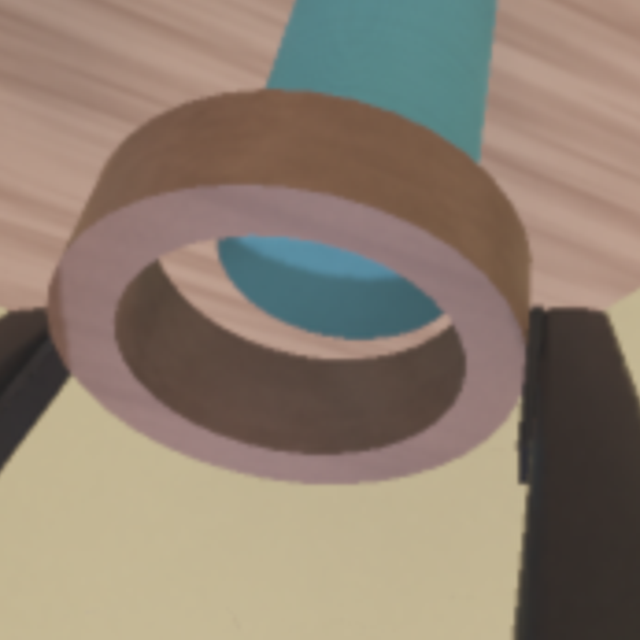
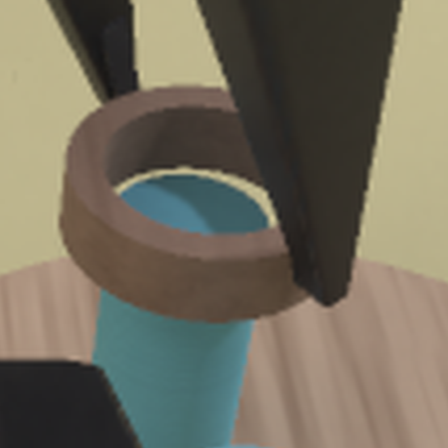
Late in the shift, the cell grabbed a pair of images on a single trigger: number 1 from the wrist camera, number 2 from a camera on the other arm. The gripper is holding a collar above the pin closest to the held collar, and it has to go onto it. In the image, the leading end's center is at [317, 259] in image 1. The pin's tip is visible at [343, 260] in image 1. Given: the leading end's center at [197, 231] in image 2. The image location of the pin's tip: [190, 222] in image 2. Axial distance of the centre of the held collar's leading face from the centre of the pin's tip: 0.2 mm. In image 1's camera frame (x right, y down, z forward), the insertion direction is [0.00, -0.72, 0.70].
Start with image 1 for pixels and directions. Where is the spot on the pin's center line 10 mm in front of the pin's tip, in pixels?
[326, 337]
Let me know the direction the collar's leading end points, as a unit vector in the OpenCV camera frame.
[0.00, -0.71, 0.70]
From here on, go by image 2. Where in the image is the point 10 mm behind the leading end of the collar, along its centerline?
[205, 181]
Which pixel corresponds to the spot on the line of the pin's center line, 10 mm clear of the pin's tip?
[198, 172]
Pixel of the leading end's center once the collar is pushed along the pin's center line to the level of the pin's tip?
[197, 232]
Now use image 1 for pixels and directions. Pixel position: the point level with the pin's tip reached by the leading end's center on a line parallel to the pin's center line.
[318, 258]
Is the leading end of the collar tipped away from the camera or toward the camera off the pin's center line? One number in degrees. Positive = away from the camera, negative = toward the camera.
0
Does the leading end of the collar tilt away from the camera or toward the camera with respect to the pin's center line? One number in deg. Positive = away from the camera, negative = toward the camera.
0
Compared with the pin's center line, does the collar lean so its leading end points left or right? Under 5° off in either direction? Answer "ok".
ok
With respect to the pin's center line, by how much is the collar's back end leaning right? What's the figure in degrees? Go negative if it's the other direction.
0
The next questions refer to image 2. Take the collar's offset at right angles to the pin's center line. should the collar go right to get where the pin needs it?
no
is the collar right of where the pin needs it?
yes
